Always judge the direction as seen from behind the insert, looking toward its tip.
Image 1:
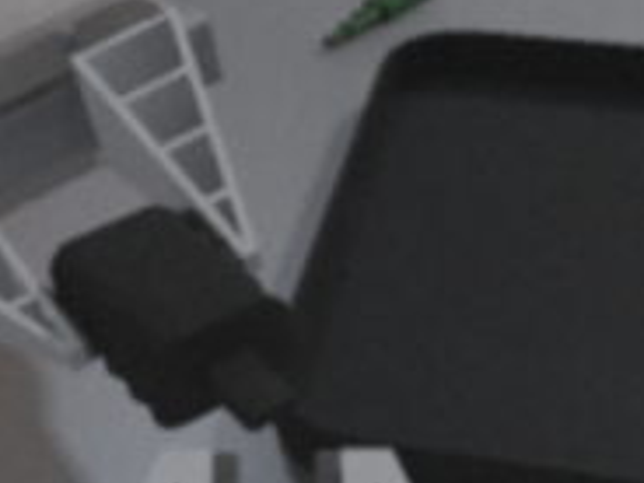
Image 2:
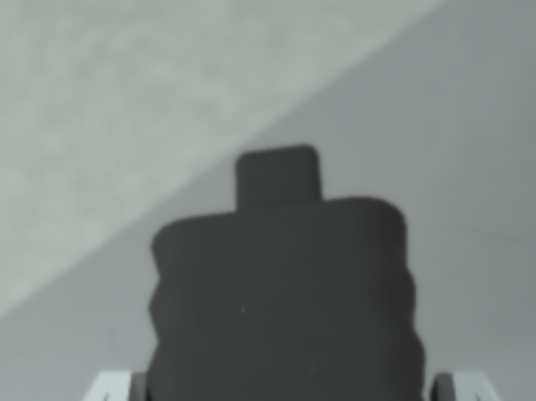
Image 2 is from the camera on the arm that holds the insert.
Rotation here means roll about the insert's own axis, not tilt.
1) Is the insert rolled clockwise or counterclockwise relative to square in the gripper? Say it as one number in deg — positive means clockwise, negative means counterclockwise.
-7.5
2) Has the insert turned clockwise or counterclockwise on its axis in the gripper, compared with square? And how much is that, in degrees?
Counterclockwise, 7.5°
